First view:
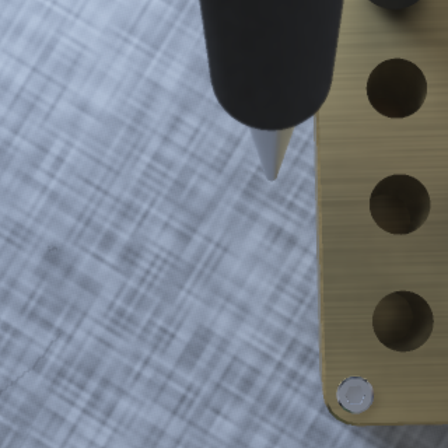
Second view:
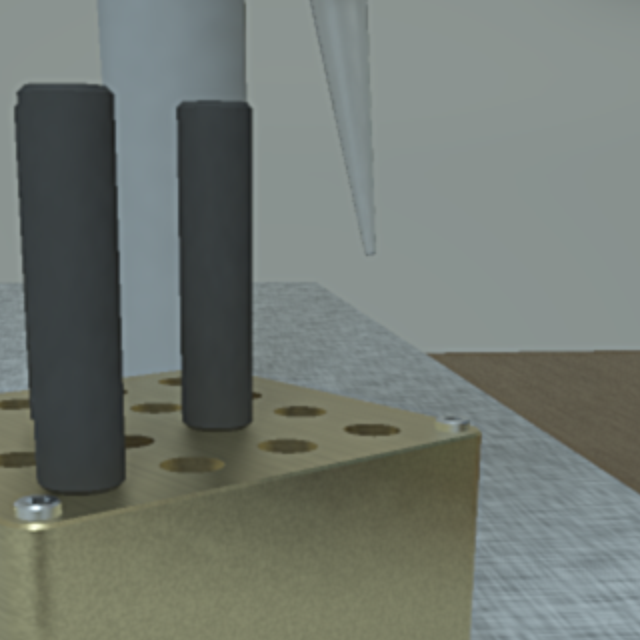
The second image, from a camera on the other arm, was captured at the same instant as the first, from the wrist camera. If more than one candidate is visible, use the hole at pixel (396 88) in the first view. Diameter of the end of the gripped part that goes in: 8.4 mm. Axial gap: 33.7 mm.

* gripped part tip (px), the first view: (271, 175)
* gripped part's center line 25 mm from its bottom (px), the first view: (271, 116)
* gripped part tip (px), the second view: (370, 254)
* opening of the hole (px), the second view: (191, 464)
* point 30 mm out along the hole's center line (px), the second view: (189, 275)
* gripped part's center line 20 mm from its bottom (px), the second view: (353, 114)
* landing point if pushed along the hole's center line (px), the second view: (364, 472)
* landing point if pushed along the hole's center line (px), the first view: (277, 196)
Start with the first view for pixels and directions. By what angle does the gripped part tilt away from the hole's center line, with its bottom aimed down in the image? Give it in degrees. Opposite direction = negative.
10
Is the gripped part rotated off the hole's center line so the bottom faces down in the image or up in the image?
down
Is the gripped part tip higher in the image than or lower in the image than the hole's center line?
lower
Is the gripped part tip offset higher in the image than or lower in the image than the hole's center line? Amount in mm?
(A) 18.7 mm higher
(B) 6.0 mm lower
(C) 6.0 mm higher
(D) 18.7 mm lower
D
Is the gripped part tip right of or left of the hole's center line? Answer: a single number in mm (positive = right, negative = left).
-20.5
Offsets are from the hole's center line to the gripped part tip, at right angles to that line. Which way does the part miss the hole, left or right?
left
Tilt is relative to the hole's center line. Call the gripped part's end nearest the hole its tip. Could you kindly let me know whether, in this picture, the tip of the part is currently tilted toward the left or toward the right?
The tip is tilted toward the left.
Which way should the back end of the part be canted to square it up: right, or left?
It should be canted left.
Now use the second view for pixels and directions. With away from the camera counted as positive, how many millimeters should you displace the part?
4.5 mm
